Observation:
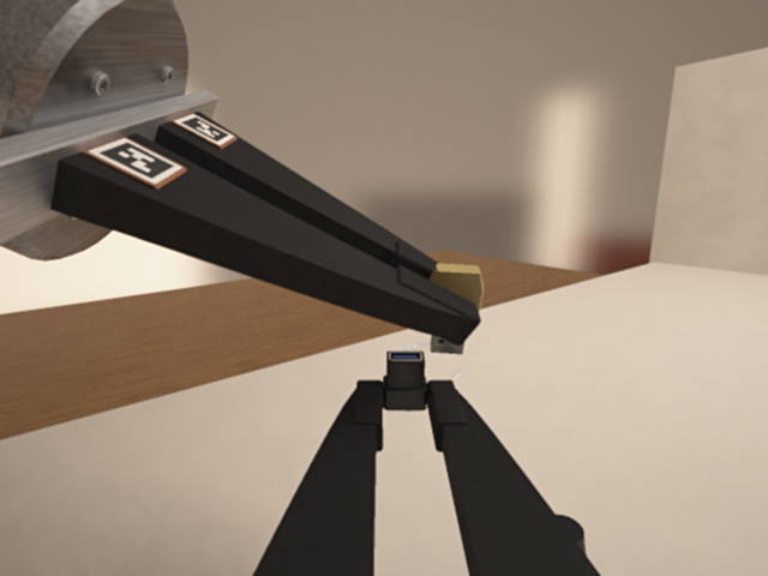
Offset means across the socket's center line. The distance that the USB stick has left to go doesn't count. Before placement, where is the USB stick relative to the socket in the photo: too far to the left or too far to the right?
It's too far to the right.
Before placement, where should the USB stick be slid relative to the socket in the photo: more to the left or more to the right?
It should be slid more to the left.
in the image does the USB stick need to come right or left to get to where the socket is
left
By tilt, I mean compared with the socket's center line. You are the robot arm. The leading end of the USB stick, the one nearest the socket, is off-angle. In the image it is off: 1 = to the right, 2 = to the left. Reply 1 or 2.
2
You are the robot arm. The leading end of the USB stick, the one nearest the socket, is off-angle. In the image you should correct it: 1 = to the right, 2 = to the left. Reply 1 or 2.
1
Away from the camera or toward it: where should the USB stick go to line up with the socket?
Away from it
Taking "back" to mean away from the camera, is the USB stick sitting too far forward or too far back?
too far forward
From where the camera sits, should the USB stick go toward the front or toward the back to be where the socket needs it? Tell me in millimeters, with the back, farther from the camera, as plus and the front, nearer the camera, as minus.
+8.4 mm
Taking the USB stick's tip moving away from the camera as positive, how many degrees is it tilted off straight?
6°
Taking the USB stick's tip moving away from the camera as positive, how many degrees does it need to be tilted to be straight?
-6°
